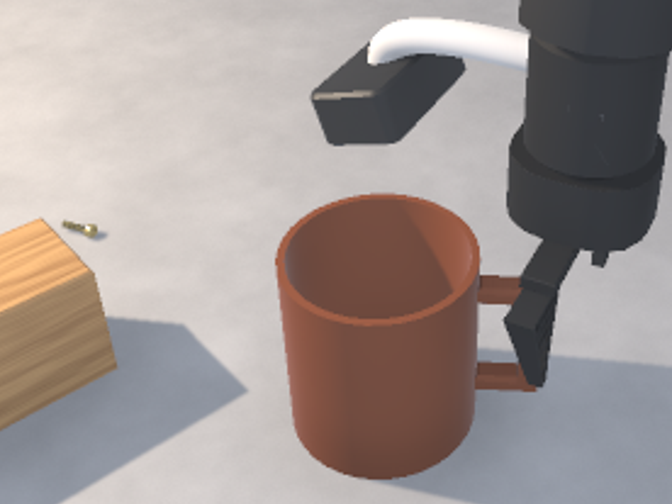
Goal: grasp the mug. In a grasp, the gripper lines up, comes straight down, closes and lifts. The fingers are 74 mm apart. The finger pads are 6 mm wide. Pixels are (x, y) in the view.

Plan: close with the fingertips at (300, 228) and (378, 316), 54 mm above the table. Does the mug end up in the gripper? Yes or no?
Yes
